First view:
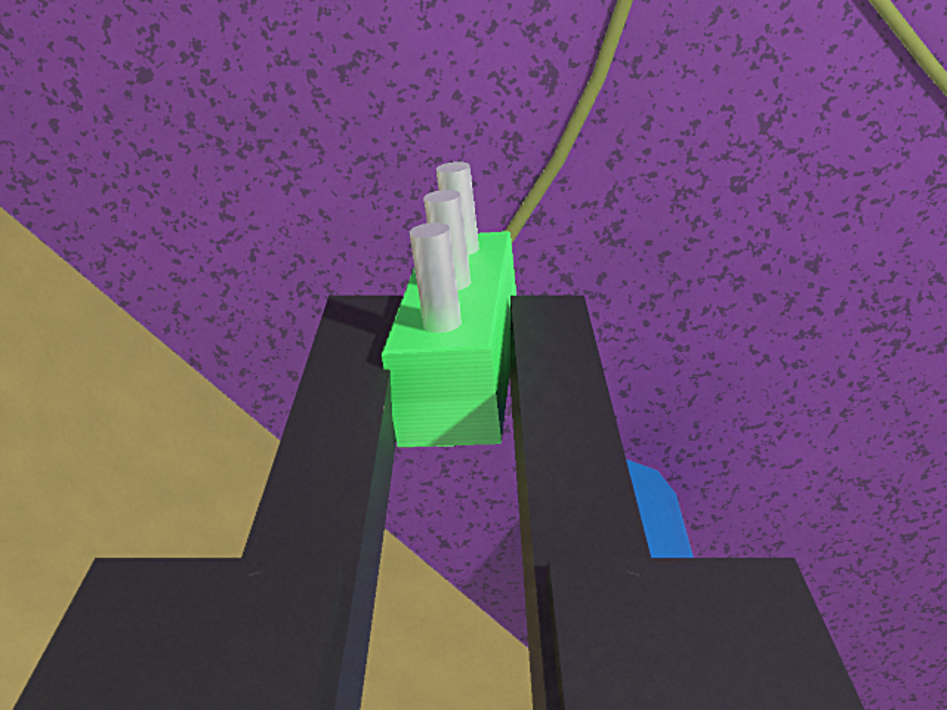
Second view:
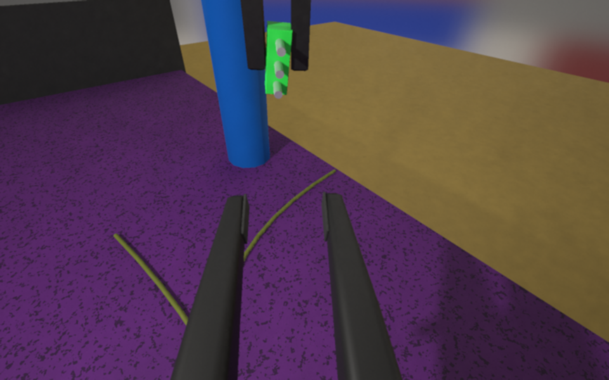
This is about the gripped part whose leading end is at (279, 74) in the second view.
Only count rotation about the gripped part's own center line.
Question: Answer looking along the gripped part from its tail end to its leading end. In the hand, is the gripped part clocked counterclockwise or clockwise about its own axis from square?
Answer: Counterclockwise
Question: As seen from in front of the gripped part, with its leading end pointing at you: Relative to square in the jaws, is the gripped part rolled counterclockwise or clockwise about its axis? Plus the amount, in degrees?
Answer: Clockwise, 5°
